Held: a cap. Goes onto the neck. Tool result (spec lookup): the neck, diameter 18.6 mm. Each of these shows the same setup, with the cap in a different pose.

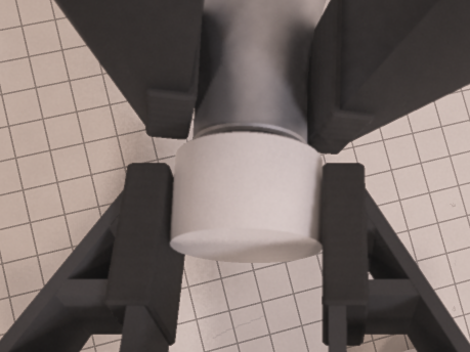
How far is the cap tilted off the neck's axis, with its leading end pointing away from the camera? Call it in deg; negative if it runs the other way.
0
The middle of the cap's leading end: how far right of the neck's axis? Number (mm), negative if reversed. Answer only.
0.0
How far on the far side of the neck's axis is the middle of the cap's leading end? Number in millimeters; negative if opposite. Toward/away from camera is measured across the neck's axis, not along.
0.0
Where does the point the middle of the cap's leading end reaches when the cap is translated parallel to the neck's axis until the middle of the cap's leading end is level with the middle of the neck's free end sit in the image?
(250, 147)

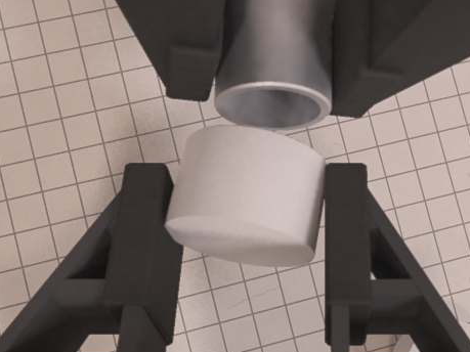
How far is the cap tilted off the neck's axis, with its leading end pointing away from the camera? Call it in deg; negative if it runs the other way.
5
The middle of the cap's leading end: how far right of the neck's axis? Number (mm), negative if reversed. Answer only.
-2.3
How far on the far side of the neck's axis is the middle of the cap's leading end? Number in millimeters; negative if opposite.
4.6
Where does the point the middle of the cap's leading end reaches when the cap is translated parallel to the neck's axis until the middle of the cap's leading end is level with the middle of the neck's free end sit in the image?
(258, 120)

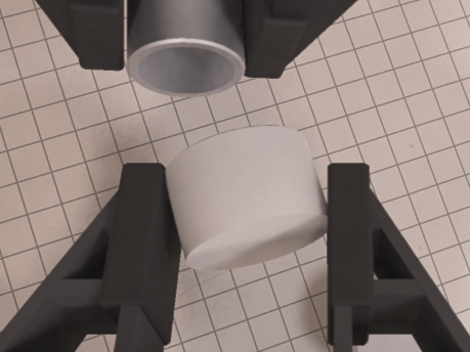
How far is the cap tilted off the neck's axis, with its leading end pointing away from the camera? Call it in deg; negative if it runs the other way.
3
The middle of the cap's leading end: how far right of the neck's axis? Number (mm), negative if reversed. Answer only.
7.4
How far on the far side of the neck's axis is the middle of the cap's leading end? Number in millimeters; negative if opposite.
4.0
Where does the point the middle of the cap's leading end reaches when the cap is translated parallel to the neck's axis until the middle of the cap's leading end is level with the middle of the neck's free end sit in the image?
(232, 83)

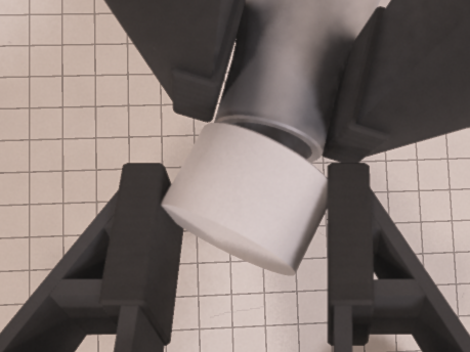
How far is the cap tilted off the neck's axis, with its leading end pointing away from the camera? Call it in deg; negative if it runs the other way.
-2
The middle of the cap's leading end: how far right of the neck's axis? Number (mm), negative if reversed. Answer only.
1.0
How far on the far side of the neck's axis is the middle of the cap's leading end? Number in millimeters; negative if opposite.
-1.8
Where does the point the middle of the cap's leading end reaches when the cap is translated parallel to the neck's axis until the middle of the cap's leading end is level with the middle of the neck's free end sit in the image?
(274, 140)
